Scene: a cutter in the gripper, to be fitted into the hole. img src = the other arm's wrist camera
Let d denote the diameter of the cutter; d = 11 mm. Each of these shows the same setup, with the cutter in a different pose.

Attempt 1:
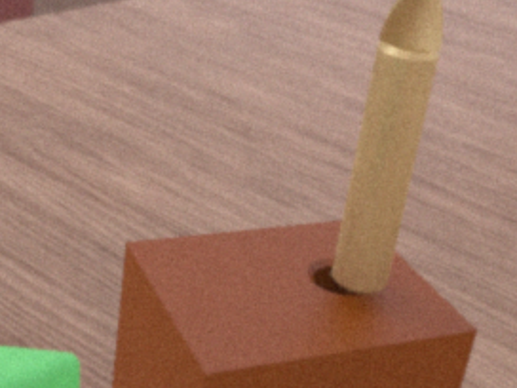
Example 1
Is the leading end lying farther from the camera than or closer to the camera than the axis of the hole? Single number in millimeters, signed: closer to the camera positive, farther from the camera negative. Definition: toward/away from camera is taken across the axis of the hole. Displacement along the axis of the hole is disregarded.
+3.8
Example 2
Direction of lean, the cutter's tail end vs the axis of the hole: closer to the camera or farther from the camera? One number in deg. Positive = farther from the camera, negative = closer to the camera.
0
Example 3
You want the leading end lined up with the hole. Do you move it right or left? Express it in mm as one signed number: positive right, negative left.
-3.5
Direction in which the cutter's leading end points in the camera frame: [-0.12, 0.90, 0.42]
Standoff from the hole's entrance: 2.0 mm

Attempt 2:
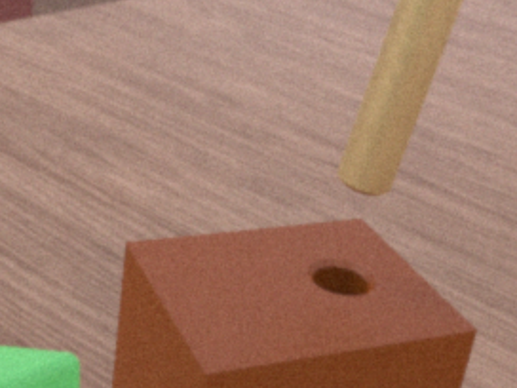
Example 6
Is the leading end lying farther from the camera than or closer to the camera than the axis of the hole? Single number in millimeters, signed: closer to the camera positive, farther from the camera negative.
-3.1
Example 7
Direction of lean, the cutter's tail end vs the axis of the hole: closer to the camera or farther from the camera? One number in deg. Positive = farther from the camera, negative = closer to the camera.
+3
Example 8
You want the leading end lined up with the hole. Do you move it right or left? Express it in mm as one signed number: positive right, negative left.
-0.3
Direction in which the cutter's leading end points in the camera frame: [-0.26, 0.88, 0.39]
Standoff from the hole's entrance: 19.5 mm

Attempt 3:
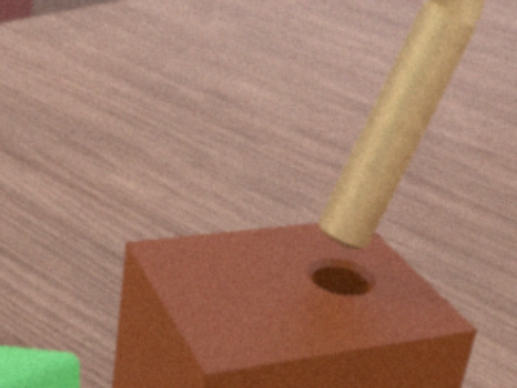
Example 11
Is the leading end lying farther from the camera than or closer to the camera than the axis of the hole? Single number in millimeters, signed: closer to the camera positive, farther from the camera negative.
-1.5
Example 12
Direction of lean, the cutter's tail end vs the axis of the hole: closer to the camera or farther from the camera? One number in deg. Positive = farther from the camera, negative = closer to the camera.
+11
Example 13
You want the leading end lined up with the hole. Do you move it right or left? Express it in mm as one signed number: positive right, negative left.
+1.6
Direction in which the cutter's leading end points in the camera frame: [-0.38, 0.88, 0.27]
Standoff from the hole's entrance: 7.9 mm

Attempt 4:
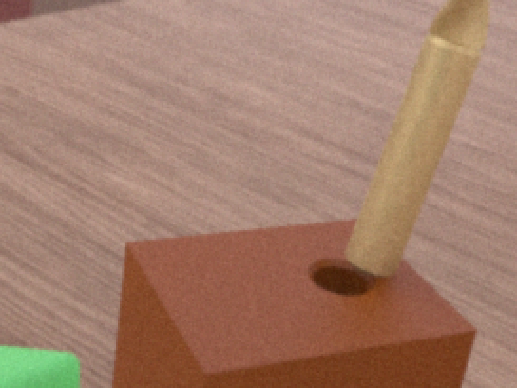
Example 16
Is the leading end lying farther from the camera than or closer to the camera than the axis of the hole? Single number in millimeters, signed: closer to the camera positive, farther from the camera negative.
-5.0
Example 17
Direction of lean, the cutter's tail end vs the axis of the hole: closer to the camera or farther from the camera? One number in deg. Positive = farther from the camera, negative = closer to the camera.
+6
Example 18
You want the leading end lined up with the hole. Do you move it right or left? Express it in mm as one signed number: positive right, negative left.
-5.0
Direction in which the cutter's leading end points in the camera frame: [-0.27, 0.90, 0.34]
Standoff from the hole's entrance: 0.9 mm

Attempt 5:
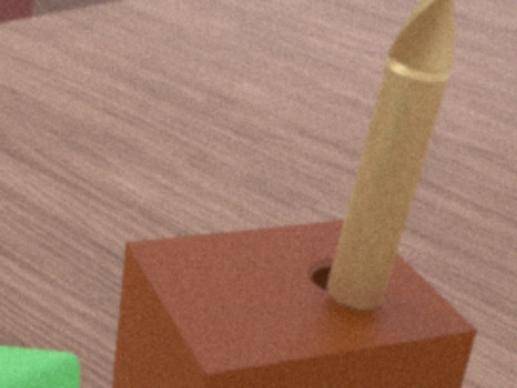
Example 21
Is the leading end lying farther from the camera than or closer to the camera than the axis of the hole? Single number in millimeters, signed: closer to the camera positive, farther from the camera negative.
+7.7
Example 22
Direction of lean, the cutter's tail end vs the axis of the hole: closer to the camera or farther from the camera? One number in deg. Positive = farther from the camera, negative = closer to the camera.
-2
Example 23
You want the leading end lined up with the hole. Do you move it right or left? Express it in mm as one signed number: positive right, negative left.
-3.2
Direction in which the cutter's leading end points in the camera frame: [-0.16, 0.88, 0.45]
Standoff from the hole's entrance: 0.8 mm

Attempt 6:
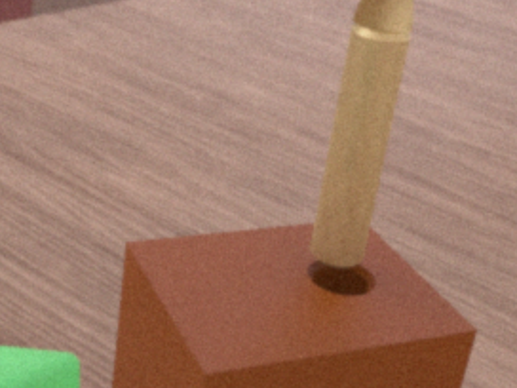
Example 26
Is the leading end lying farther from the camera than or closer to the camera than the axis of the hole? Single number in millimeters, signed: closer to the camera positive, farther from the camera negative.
-3.6
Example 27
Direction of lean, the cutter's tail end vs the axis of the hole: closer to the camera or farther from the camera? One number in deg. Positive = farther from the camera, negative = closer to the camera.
0
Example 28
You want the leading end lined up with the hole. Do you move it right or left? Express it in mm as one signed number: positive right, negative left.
+1.9
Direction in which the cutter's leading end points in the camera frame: [-0.12, 0.90, 0.42]
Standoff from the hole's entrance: 2.1 mm

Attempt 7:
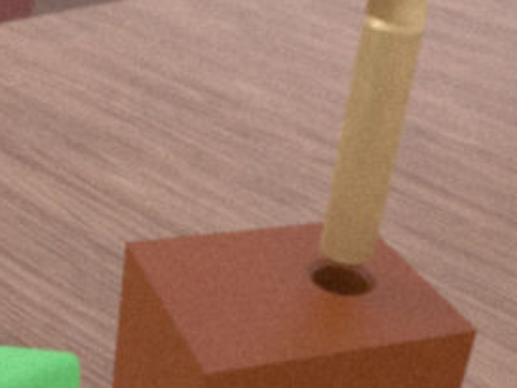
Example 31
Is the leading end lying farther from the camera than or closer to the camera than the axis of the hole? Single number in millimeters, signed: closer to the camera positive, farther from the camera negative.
0.0
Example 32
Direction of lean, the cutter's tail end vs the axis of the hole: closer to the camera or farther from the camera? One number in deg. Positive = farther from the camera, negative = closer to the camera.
0
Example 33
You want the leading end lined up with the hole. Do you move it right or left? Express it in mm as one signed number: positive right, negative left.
0.0
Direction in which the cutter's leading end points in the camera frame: [-0.12, 0.90, 0.42]
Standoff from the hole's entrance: 5.1 mm

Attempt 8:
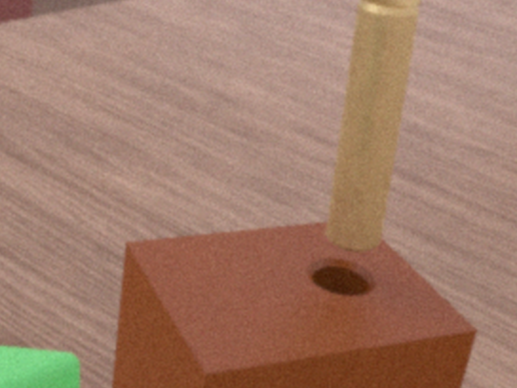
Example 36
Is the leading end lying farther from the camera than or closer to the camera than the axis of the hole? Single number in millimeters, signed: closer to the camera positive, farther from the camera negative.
-1.6
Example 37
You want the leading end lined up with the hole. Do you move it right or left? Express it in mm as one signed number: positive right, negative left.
-0.8
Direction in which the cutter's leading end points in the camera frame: [-0.07, 0.91, 0.42]
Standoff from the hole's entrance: 7.7 mm
